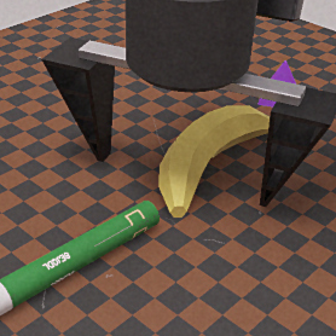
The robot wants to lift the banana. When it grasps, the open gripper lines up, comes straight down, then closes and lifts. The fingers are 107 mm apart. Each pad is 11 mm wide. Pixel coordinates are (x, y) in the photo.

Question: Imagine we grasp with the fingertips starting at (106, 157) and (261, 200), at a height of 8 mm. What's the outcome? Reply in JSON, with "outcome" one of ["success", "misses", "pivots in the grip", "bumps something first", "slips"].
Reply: {"outcome": "success"}
